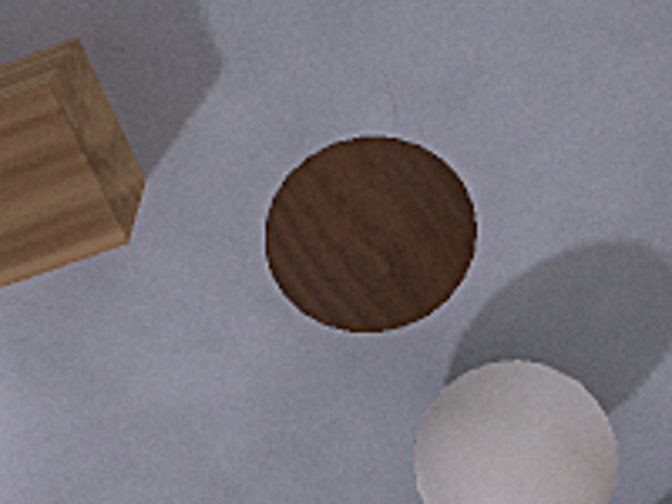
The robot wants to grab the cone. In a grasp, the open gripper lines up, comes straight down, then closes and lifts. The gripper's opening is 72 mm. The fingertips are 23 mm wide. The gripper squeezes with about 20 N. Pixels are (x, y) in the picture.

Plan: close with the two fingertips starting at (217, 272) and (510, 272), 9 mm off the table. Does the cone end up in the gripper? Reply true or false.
false
